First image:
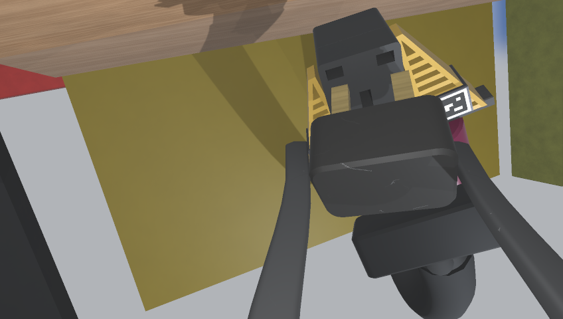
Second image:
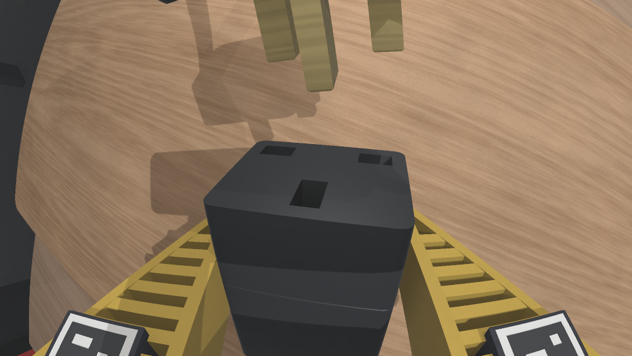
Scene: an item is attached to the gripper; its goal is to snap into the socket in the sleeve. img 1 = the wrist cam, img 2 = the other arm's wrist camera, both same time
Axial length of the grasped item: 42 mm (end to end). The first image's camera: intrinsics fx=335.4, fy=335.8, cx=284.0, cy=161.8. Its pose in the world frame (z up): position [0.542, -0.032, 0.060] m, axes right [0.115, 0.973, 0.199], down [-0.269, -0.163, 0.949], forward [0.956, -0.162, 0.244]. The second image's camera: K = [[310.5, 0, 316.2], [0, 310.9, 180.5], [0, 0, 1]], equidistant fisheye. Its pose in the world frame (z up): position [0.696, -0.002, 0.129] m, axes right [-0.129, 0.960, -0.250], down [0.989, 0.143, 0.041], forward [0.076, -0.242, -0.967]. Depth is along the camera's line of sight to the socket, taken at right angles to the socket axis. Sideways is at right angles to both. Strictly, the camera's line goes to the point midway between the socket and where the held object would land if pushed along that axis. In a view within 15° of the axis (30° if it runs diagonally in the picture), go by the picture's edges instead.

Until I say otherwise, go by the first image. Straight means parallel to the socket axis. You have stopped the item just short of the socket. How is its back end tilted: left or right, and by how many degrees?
Left, 9°

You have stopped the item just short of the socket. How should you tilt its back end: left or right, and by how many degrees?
Right, 9°

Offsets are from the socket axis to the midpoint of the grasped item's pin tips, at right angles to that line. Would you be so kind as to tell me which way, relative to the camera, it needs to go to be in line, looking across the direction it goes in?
Away from the camera

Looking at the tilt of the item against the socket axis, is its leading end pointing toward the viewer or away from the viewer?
toward

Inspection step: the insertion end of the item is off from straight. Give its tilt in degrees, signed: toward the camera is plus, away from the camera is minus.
11°

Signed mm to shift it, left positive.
1.6 mm

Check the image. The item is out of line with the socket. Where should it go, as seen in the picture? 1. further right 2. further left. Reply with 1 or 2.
2

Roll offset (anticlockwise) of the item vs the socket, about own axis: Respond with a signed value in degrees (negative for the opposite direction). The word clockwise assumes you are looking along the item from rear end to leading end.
+1
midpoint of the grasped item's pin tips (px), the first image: (373, 100)
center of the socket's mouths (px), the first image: (363, 84)
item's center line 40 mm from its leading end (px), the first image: (383, 185)
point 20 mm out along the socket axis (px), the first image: (371, 108)
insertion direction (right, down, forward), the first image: [0.02, -0.64, 0.76]
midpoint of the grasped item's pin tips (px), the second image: (329, 67)
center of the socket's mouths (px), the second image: (317, 173)
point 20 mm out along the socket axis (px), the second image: (319, 69)
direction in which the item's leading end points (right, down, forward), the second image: [0.15, 0.77, 0.62]
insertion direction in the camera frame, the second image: [-0.01, 0.88, 0.48]
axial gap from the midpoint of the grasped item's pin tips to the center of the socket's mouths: 19.9 mm
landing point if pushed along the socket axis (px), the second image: (326, 166)
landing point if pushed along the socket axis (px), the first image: (365, 77)

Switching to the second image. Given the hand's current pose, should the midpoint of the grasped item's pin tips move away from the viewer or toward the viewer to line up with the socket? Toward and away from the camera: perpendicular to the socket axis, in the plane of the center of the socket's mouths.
toward

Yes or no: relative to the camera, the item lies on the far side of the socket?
Yes

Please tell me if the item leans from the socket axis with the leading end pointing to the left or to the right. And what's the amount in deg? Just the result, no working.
right, 9°

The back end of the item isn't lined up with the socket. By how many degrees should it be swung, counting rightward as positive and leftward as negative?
+9°

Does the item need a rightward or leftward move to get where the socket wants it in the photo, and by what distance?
Leftward, 1.8 mm

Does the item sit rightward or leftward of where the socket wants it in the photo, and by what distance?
Rightward, 1.8 mm

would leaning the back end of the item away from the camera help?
yes

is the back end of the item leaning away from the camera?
no
